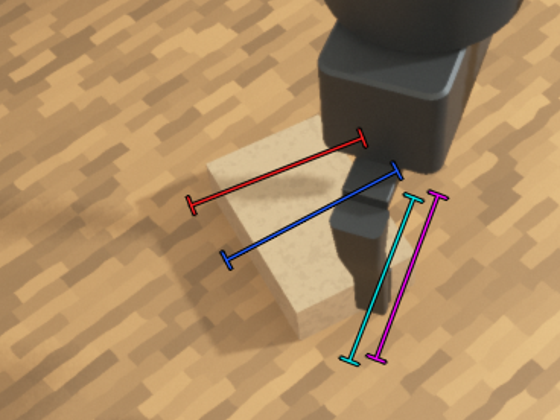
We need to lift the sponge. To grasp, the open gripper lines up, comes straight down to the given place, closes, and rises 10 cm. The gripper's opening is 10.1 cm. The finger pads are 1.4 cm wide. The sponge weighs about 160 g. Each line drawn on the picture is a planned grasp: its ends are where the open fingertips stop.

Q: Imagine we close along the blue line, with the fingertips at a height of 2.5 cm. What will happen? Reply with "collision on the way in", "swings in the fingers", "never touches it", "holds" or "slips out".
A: holds
